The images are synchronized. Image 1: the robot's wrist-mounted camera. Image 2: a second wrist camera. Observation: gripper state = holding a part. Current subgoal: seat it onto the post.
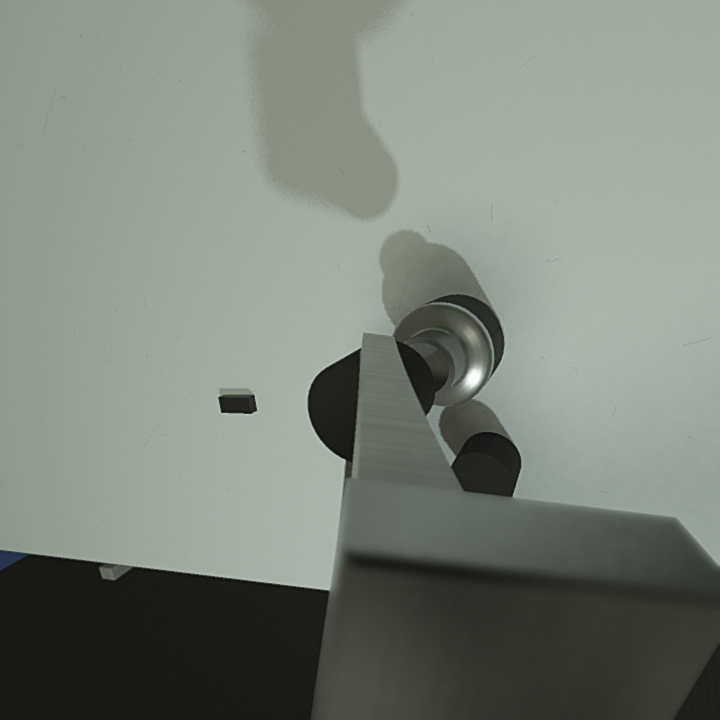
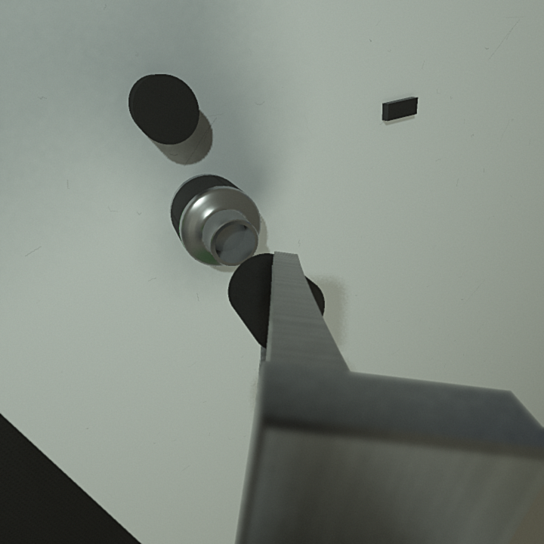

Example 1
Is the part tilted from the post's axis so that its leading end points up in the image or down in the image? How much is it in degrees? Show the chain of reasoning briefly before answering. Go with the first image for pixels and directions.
Leading end at (390,384)
20 mm back along its center line: (365,405)
If it were straight, that would be at (366,402)
The difference has a component of 2.8 px down in the image
At about 3.04 px/mm, that's 2.8 / 3.04 = 0.9 mm
Its tail end leans asin(0.9 / 20) = 3° that way, so its leading end points up in the image
Answer: 3° up
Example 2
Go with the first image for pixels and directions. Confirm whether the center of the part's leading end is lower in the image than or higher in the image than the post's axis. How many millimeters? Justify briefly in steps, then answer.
Leading end at (390,384), post at (422,368)
Gap along the axis ≈ 39.0 mm
Pushed straight on, it lands at (425,358)
Its miss has a component of 11.1 px up in the image
Scale that way ≈ 2.3 px/mm
Offset = 11.1 / 2.3 = 4.8 mm
Answer: 4.8 mm higher
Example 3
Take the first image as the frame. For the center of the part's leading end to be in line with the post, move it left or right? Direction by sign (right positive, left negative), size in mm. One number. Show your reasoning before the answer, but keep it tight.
Leading end at (390,384), post at (422,368)
Gap along the axis ≈ 39.0 mm
Pushed straight on, it lands at (425,358)
Its miss has a component of 2.2 px right
Scale that way ≈ 2.3 px/mm
Offset = 2.2 / 2.3 = 1.0 mm
Answer: -1.0
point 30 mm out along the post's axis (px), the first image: (397,389)
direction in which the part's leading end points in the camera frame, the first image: [0.45, -0.28, 0.85]
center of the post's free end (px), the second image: (235,244)
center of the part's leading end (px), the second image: (261,286)
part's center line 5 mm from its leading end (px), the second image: (265,290)
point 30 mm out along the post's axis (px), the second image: (255,267)
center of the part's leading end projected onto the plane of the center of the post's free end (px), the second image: (234,252)
